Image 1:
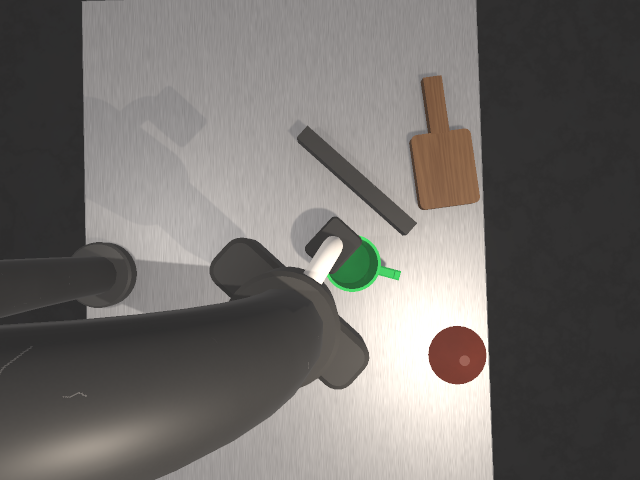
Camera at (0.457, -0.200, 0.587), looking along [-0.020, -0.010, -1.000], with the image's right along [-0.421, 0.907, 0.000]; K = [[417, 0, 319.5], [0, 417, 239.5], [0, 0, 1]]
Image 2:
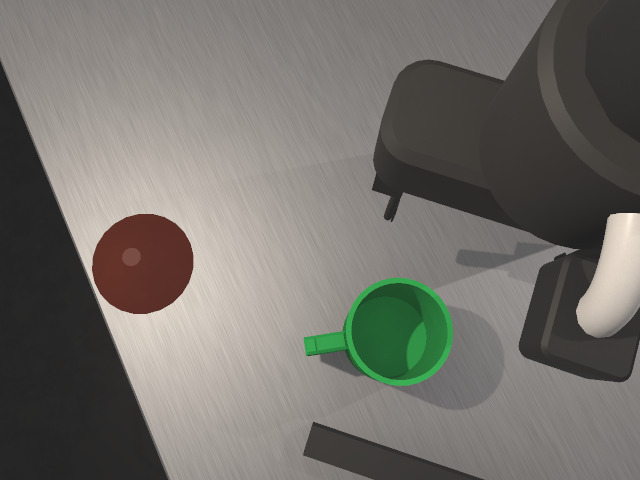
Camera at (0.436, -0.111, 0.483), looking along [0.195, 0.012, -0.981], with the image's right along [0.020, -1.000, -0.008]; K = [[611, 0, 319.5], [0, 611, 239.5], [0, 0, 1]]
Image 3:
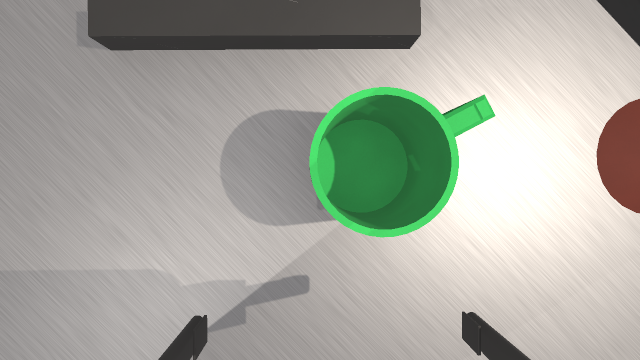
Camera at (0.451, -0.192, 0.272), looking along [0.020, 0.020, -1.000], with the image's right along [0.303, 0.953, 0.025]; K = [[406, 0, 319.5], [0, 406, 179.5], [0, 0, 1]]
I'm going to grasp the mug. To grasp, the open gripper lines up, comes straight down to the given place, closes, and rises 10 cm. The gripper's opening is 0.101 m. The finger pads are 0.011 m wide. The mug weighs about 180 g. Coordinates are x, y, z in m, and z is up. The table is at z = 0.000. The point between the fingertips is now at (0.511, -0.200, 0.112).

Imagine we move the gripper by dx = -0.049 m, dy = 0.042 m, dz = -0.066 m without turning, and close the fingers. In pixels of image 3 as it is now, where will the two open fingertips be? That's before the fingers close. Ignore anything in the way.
(283, 177) and (463, 176)

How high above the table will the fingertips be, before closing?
0.045 m

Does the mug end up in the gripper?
Yes
